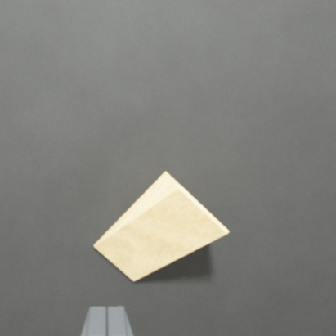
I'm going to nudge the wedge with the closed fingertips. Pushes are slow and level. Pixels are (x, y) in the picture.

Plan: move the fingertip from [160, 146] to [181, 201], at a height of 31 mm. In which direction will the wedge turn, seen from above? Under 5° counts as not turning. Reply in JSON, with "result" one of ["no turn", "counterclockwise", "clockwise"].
{"result": "clockwise"}

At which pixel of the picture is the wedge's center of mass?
[163, 223]

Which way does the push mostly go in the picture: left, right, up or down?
down
